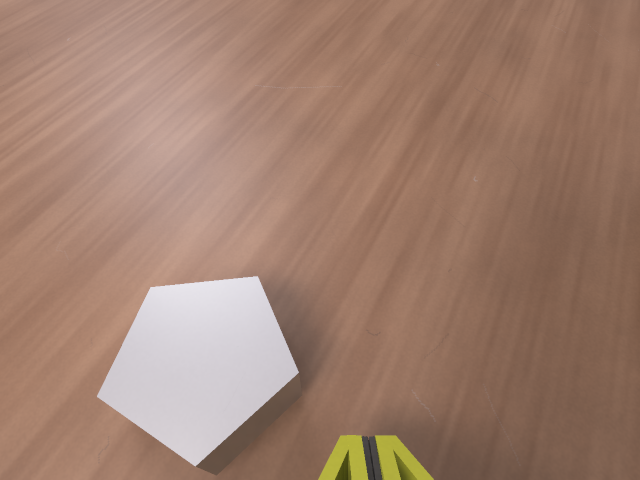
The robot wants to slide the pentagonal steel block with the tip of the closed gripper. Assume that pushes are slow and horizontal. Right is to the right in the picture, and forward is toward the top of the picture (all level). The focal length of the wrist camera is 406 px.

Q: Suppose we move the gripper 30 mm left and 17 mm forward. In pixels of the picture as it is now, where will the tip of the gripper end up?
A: (229, 386)

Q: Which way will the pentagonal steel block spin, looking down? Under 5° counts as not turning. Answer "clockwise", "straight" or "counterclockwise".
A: straight
